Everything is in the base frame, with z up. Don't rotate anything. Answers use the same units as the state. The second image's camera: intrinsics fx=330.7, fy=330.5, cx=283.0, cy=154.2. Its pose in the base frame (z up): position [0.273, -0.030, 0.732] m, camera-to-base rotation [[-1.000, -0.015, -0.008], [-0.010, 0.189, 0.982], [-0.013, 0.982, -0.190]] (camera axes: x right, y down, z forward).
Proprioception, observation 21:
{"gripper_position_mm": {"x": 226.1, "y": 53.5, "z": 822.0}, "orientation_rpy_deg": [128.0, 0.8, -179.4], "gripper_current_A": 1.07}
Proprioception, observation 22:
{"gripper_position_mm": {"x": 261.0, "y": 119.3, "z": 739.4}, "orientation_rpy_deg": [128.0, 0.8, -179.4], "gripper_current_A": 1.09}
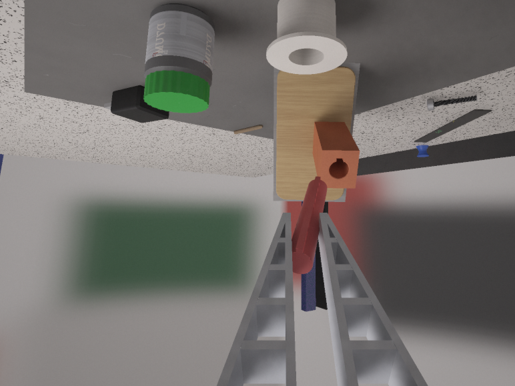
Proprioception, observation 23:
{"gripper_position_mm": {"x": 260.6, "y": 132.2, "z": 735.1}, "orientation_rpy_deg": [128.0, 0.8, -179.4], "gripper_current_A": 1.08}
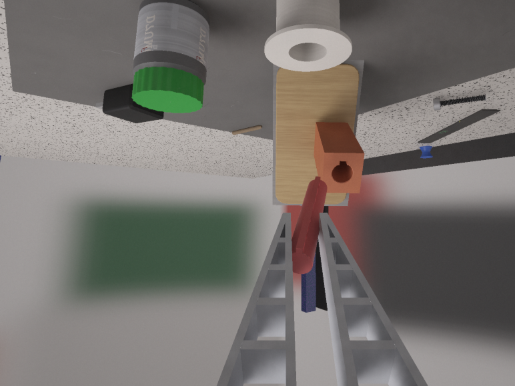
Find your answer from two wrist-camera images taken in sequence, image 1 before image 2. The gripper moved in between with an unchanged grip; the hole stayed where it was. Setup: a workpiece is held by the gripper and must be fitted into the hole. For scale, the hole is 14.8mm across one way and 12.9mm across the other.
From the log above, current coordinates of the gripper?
{"x": 260.6, "y": 132.2, "z": 735.1}

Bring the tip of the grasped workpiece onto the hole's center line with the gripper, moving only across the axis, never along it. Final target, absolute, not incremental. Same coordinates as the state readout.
{"x": 244.1, "y": 130.6, "z": 732.8}

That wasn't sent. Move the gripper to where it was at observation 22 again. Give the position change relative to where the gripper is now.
{"x": 0.4, "y": -12.9, "z": 4.3}
